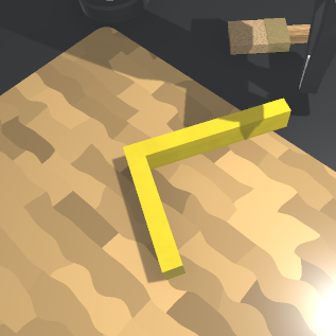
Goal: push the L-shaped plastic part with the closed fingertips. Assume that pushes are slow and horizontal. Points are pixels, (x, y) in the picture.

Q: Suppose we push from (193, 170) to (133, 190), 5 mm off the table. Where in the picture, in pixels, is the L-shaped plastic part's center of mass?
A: (189, 165)

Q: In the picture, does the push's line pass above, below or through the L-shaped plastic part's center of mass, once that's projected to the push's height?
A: Through it

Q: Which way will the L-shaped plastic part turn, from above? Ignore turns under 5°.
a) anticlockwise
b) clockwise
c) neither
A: c
